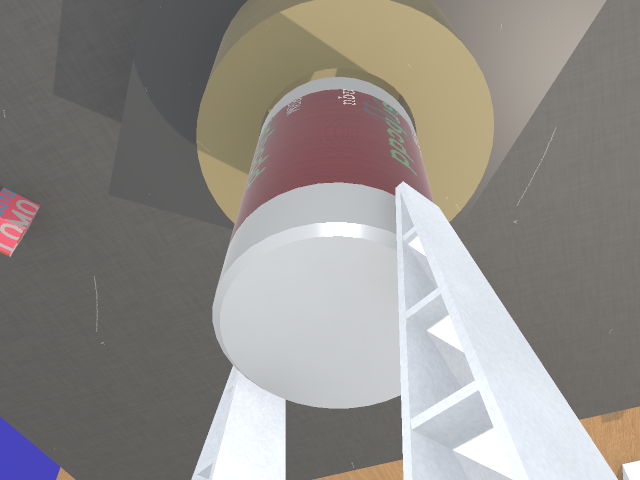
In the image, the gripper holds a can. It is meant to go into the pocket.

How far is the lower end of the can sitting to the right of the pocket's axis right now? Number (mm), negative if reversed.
-0.4
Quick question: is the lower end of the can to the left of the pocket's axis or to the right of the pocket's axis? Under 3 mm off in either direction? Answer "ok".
ok
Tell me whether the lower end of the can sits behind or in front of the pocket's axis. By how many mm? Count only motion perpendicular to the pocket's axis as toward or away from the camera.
In front, 0.5 mm
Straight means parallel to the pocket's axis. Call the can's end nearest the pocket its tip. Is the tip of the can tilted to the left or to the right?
The tip is tilted to the right.
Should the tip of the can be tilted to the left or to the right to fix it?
The tip should be tilted to the left.
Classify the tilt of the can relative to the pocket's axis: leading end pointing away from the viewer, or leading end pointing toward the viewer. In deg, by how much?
Away, 3°
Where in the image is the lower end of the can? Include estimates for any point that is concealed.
(337, 152)
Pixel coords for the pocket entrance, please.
(337, 145)
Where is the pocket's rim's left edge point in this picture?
(260, 154)
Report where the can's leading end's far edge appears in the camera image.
(344, 214)
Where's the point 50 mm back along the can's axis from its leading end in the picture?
(336, 228)
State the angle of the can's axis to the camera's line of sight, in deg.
26°
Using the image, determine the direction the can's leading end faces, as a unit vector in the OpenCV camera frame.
[0.03, -0.57, 0.82]
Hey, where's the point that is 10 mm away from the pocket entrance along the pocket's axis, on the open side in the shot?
(339, 158)
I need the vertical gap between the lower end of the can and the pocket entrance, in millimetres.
6.4 mm
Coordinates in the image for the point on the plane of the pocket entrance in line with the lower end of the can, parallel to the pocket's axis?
(336, 144)
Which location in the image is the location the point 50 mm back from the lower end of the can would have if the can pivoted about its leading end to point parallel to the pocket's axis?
(346, 235)
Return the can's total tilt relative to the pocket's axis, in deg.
4°
